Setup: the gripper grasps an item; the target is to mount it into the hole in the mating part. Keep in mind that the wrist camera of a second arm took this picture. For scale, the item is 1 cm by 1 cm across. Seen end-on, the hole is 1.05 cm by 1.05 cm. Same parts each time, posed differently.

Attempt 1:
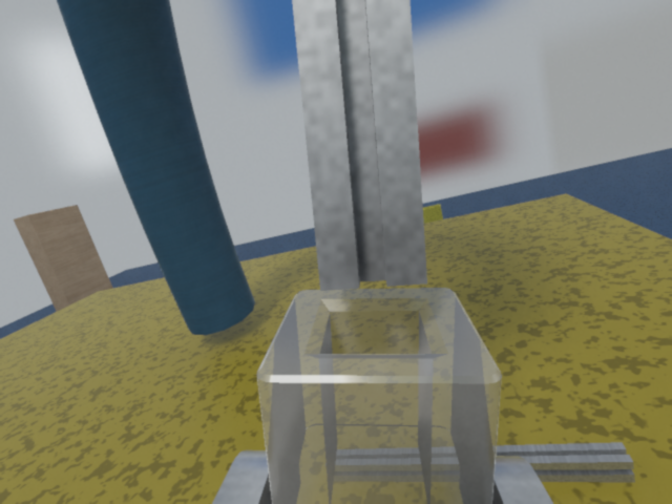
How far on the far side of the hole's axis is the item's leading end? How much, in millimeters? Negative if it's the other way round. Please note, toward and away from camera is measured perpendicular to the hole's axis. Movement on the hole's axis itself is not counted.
2.0
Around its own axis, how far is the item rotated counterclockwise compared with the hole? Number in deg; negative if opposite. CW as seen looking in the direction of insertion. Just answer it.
0
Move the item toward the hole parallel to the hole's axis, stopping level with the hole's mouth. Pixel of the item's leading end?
[374, 313]

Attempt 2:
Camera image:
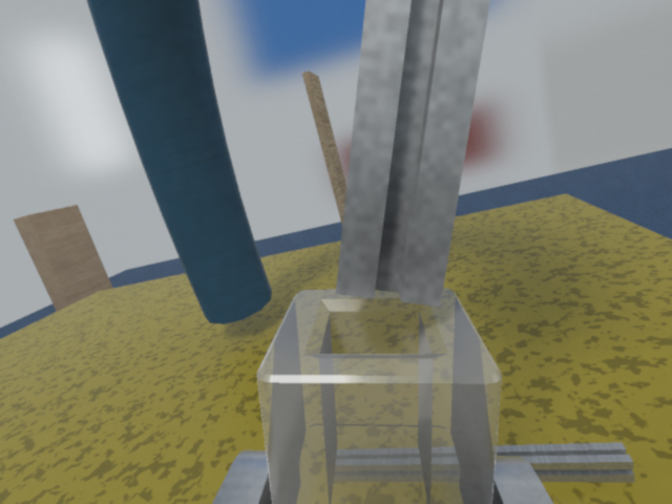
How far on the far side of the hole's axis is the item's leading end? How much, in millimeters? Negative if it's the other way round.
2.5
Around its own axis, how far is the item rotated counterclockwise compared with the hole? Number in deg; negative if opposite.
0
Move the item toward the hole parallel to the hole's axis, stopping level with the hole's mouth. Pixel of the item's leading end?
[385, 312]

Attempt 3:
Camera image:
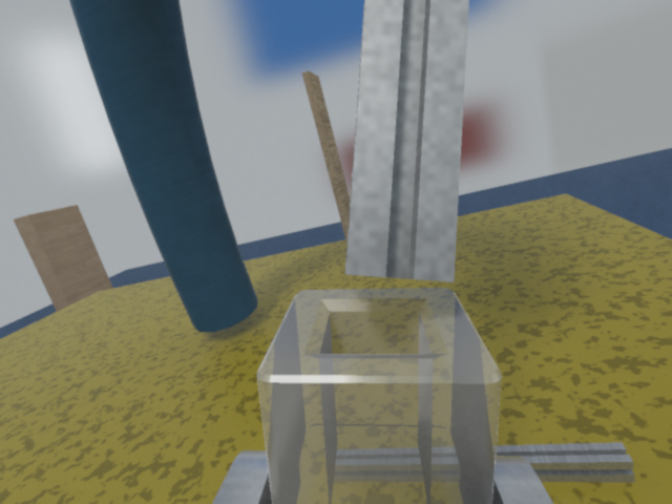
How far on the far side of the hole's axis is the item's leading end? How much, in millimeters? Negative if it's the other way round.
2.0
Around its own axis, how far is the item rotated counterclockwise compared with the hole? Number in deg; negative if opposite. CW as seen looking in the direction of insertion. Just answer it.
4
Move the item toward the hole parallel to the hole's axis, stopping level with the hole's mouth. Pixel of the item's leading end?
[393, 313]

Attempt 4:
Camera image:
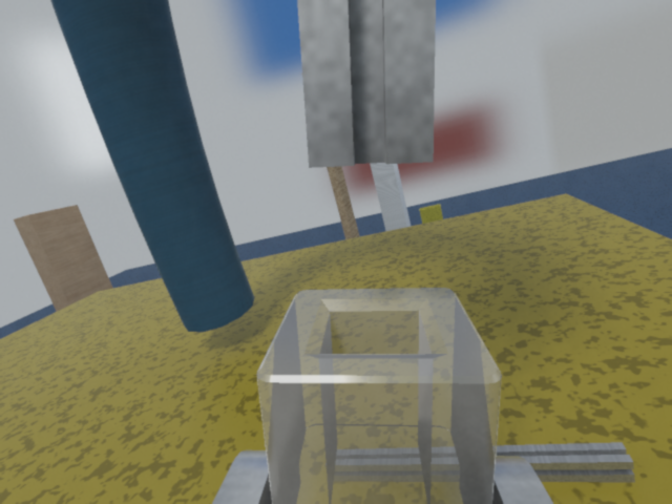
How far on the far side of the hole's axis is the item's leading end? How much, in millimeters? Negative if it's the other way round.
0.0
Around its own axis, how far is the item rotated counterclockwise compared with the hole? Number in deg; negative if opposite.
0
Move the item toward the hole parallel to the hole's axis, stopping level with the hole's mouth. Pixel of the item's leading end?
[374, 322]

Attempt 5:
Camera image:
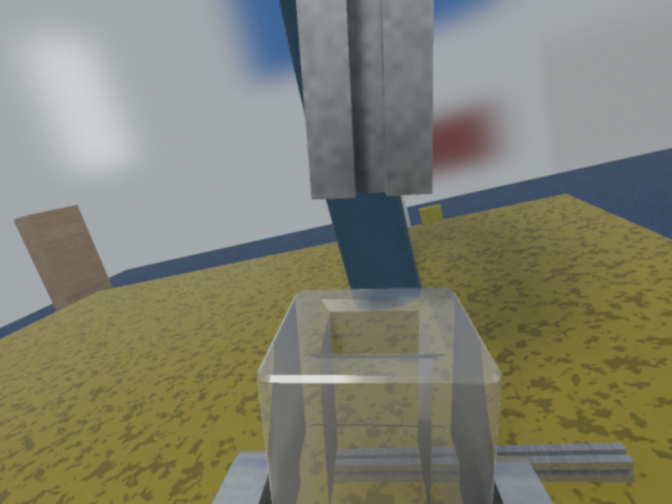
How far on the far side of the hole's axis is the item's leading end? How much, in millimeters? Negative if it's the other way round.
0.2
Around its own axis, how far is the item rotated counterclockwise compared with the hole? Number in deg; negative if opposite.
0
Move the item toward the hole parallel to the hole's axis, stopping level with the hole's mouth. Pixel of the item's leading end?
[374, 321]
